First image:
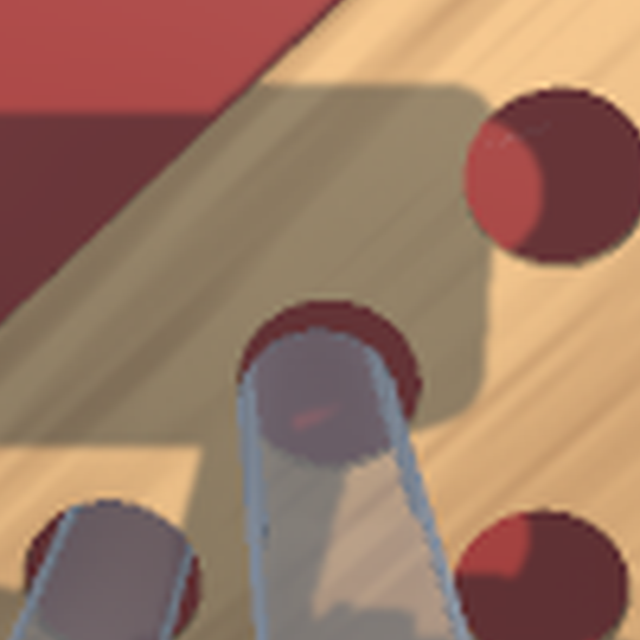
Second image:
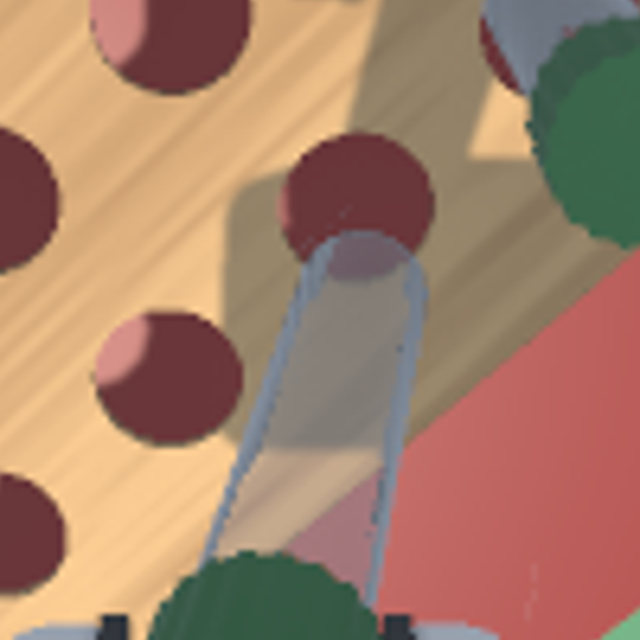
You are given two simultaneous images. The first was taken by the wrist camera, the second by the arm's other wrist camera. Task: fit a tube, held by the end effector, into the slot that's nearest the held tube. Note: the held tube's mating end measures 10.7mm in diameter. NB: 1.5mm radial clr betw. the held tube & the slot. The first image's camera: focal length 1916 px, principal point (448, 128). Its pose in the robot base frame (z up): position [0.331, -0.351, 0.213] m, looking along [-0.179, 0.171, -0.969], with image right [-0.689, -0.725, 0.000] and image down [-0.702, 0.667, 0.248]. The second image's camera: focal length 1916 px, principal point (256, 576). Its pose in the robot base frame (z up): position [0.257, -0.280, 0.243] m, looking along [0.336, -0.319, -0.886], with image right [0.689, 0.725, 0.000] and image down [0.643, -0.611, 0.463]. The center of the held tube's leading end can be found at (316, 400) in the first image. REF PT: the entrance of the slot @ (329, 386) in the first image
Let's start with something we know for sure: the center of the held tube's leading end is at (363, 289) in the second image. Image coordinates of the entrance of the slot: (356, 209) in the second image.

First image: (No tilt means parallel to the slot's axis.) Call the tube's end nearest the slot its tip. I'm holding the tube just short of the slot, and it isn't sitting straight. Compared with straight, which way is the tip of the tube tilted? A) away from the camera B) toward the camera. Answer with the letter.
A
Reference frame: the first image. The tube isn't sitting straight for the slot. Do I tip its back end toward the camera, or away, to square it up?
Away
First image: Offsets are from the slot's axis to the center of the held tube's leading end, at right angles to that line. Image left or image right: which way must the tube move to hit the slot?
Image right
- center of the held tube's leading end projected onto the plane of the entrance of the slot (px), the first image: (326, 342)
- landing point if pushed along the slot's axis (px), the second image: (357, 248)
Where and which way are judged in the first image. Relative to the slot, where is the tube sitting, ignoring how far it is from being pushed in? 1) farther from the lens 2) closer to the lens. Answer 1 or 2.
2
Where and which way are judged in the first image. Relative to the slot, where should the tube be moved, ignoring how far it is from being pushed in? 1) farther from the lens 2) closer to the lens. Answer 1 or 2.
1
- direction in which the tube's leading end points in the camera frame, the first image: [-0.14, -0.24, 0.96]
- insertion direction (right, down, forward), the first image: [0.00, -0.25, 0.97]
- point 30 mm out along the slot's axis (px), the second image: (375, 330)
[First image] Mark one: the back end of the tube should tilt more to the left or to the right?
left
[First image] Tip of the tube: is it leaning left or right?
Left.
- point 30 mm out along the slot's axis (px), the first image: (298, 580)
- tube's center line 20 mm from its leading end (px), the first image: (340, 529)
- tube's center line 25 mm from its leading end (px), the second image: (333, 406)
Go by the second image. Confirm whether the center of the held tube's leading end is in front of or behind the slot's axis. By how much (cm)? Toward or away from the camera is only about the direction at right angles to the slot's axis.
0.3 cm behind
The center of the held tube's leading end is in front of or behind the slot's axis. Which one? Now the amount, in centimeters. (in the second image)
0.3 cm behind
